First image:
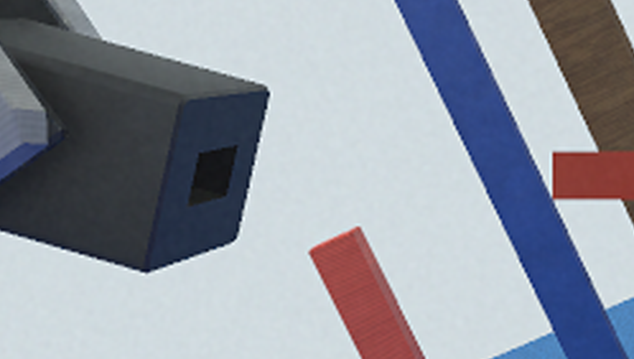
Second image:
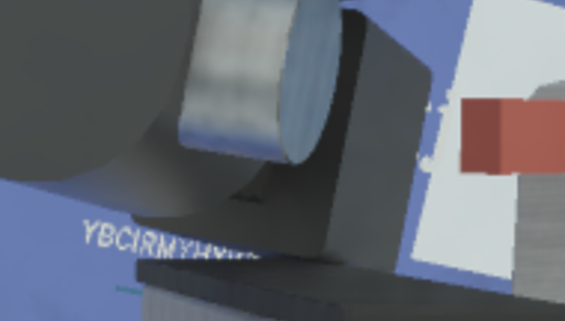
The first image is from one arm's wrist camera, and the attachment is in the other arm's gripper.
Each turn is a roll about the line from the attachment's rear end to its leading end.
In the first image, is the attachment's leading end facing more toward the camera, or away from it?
Toward
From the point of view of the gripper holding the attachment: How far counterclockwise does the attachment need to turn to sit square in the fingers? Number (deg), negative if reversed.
8
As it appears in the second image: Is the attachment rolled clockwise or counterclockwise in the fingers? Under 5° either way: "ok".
Clockwise
